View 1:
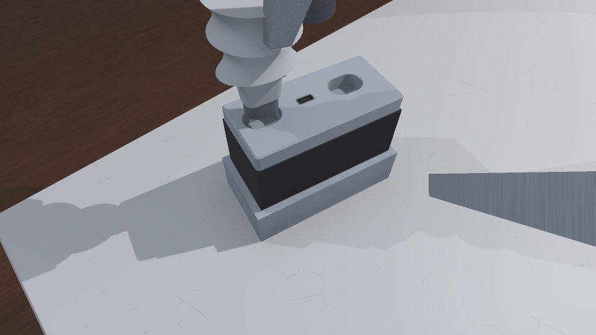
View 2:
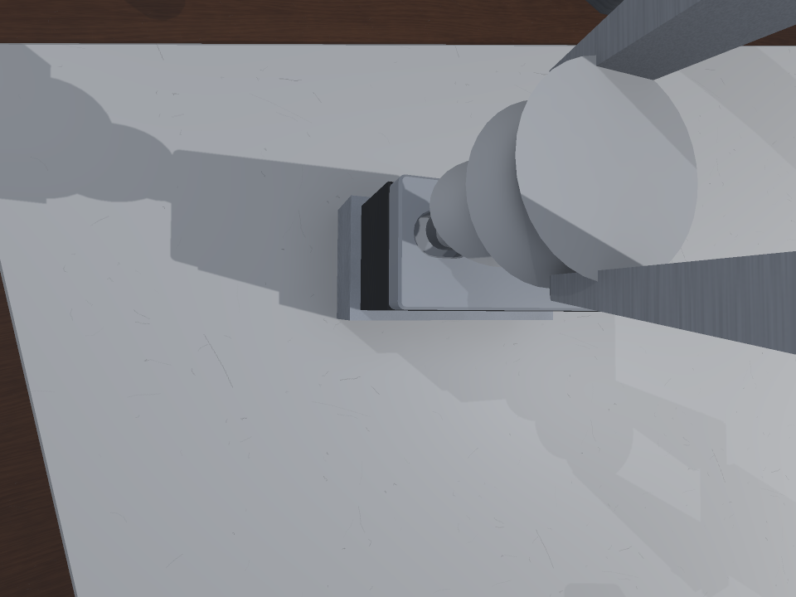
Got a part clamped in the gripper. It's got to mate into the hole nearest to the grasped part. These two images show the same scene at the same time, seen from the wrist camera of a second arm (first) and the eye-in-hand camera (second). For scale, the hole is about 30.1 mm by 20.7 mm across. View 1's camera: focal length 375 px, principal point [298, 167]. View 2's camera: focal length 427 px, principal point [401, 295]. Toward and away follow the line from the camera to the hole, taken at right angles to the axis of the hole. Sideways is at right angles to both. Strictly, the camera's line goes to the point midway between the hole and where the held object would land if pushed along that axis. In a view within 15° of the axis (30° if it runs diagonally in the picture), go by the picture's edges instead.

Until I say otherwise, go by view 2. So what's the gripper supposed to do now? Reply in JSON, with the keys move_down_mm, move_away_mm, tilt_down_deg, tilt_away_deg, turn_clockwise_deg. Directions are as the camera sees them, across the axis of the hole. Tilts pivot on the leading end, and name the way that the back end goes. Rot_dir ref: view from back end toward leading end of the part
{"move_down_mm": 0.0, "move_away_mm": 0.0, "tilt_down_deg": 0, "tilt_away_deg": 0, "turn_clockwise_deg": 0}
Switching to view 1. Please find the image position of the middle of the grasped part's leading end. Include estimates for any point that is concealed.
[261, 109]
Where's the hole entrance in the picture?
[262, 116]
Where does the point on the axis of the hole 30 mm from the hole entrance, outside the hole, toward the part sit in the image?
[259, 85]
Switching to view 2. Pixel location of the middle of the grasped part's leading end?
[451, 232]
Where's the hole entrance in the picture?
[445, 234]
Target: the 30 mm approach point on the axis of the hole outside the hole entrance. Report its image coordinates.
[477, 222]
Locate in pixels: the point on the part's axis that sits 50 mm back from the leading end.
[516, 207]
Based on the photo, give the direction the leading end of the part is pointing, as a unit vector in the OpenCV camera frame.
[-0.33, 0.03, 0.94]
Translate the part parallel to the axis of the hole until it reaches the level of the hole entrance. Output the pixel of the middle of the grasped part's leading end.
[445, 234]
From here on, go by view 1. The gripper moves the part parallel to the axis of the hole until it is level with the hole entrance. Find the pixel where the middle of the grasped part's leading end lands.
[262, 116]
